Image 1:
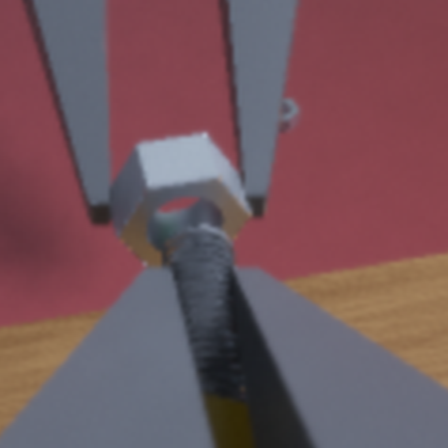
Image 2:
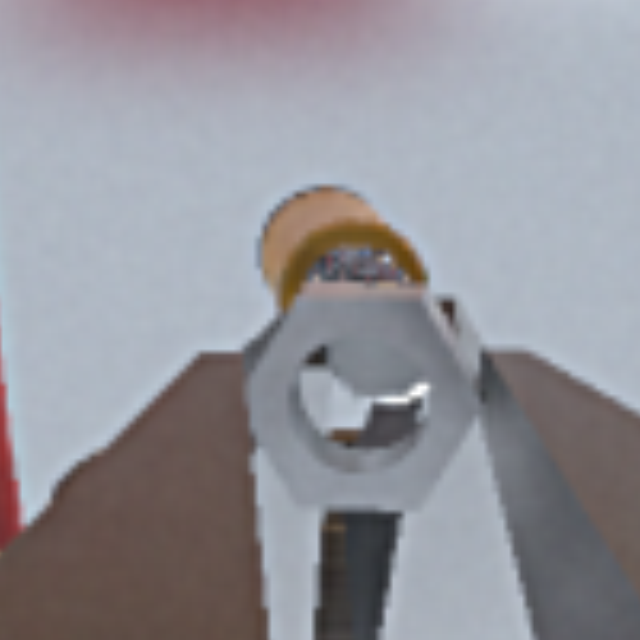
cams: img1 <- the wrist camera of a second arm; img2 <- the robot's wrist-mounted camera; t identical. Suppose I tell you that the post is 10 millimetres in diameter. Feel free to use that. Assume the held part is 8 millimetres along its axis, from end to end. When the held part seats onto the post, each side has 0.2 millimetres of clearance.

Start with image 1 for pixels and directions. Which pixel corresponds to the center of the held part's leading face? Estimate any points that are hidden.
(184, 226)
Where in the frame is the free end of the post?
(197, 250)
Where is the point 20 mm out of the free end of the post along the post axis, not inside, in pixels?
(190, 152)
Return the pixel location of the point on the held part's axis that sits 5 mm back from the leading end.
(177, 201)
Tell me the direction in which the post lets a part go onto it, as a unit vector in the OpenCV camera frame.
[0.00, 0.72, -0.69]
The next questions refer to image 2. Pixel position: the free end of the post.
(386, 343)
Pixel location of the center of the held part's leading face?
(366, 384)
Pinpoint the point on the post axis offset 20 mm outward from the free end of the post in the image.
(414, 385)
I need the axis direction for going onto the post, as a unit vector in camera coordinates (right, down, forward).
[-0.03, -0.19, 0.98]
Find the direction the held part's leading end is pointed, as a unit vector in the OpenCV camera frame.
[0.13, -0.21, 0.97]
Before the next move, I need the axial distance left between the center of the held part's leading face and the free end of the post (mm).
2 mm
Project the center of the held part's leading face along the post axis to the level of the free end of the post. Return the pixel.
(365, 381)
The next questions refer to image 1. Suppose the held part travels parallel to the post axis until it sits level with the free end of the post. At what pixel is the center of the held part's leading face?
(185, 234)
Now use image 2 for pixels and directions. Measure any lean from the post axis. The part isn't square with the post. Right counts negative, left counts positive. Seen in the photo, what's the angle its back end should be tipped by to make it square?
-9°
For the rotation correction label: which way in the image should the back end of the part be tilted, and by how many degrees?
Right, 9°
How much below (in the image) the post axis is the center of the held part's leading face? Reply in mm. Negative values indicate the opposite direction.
3
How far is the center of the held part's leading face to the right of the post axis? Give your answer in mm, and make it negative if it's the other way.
-2
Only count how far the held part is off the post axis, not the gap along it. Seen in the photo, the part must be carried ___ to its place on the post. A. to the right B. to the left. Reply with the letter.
A
